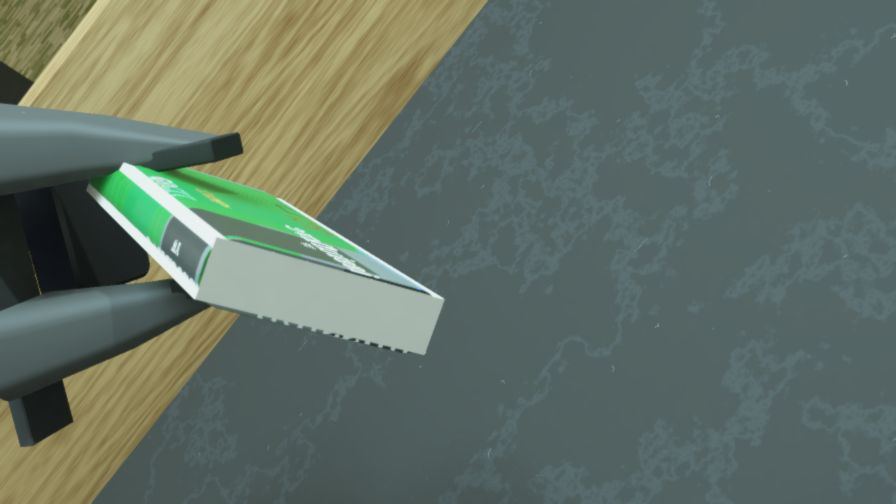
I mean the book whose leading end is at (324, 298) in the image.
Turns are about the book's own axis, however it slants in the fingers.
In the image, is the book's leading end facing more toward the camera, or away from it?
toward
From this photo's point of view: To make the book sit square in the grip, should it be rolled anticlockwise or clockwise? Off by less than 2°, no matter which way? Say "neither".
anticlockwise
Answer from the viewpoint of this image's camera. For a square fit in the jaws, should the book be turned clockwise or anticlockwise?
anticlockwise
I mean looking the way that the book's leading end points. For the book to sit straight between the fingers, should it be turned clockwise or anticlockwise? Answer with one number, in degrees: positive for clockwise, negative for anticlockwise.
+29
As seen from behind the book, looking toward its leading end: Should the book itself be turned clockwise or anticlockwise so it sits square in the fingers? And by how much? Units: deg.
clockwise, 29°
